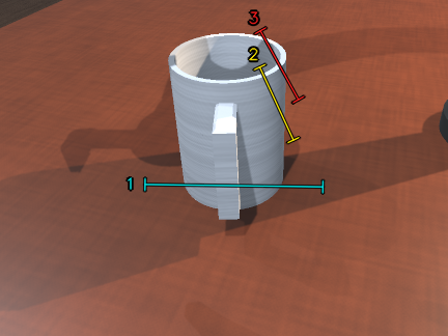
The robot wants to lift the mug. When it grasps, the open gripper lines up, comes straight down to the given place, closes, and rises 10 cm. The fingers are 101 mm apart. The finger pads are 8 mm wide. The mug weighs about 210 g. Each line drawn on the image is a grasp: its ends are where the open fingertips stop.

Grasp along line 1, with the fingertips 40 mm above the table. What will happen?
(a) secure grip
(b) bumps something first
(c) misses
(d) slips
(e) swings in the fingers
a
